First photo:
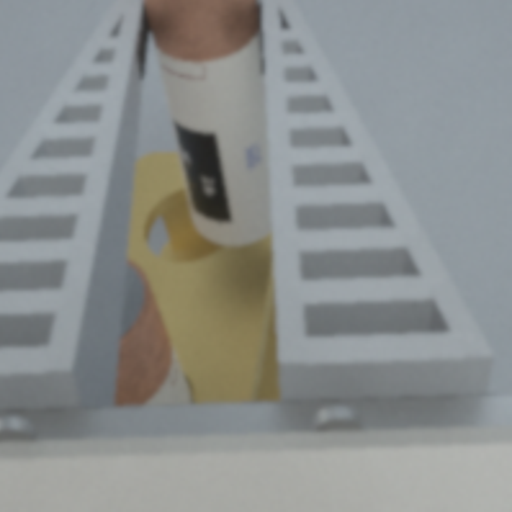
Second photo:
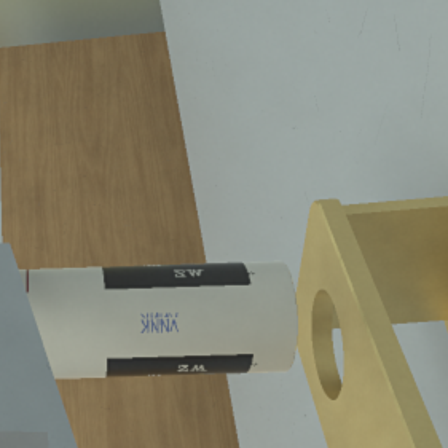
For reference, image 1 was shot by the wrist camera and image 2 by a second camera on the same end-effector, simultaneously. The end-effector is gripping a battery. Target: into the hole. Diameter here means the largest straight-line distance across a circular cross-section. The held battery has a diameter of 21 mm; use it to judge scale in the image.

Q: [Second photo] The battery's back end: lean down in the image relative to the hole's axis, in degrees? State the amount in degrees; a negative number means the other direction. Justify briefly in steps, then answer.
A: Leading end at (283, 316)
30 mm back along its center line: (124, 321)
If it were straight, that would be at (124, 328)
The difference has a component of 7.1 px up in the image
At about 5.26 px/mm, that's 7.1 / 5.26 = 1.3 mm
Its back end leans asin(1.3 / 30) = 2° that way, so its leading end points down in the image
=> -2
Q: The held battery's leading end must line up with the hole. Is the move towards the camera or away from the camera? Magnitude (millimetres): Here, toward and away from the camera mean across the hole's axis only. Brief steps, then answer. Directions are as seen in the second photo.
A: The second photo: leading end at (283, 316), hole at (326, 344)
The first photo: leading end at (238, 208), hole at (190, 222)
Let g be the gap along the axis, d the offset away from the second photo's camera, and s the offset downward in the second photo
s ≈ -6.1 mm
In the second photo it looks 7.1 mm out along the axis: 0.97 g + 0.26 d = 7.1
In the first photo it looks -0.5 mm out along the axis: 0.67 g + 0.68 d - 0.29 s = -0.5
Solving: g = 11.2 mm, d = -14.3 mm
=> 14.3 mm away
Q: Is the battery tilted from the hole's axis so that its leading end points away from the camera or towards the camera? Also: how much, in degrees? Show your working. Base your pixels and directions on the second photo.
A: If it were straight, the battery would be seen about 78° from end-on
It's seen about 76° from end-on
Its back end leans 78 - 76 = 2° towards the camera, so its leading end points away from the camera
=> 2 deg away
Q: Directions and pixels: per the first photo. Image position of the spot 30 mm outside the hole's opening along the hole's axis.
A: (162, 133)
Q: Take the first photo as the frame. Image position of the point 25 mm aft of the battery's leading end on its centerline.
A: (223, 127)
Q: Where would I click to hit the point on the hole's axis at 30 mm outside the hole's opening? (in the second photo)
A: (178, 355)
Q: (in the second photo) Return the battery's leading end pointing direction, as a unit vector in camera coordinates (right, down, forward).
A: [1.00, -0.03, -0.03]
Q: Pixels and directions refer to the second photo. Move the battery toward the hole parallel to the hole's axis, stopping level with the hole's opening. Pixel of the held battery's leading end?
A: (343, 311)
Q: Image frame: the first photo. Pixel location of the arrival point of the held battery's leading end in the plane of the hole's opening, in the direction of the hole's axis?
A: (246, 240)
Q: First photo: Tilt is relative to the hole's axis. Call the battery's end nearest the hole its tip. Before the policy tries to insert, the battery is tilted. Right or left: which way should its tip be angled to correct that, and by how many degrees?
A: Right, 3 degrees
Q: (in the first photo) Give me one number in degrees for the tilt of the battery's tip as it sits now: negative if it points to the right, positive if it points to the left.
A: +3°
